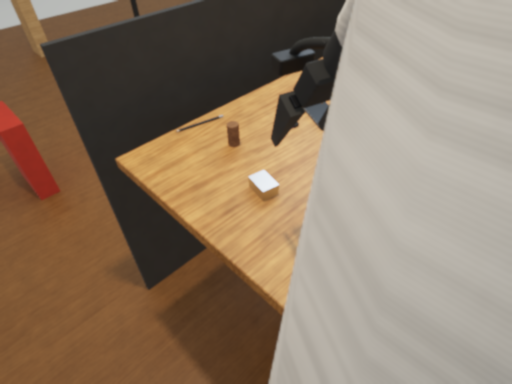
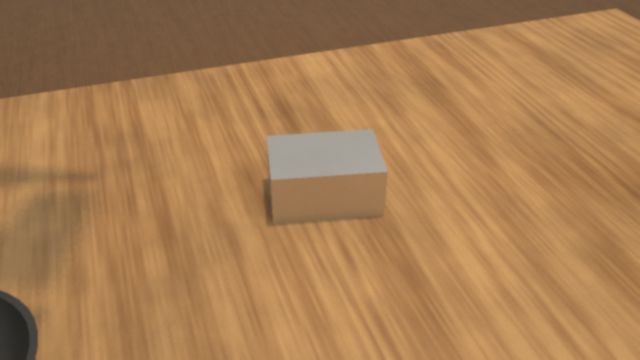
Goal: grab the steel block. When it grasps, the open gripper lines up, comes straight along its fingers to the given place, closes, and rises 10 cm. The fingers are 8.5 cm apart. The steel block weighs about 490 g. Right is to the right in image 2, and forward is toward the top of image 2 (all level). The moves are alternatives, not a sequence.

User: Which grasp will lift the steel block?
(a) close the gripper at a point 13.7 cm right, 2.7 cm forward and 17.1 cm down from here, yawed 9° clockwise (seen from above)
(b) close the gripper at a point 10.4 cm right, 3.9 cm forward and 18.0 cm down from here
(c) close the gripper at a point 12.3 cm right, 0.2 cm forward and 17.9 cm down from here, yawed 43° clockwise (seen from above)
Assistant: (b)
